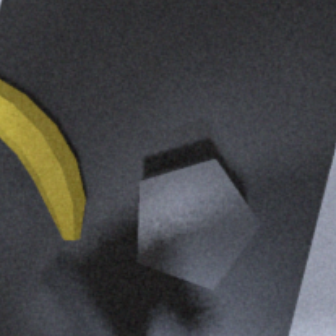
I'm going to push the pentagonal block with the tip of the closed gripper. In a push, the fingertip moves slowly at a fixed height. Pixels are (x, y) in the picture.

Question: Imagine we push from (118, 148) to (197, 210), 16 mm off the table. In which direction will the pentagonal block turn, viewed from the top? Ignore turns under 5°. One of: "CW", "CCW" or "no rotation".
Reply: no rotation
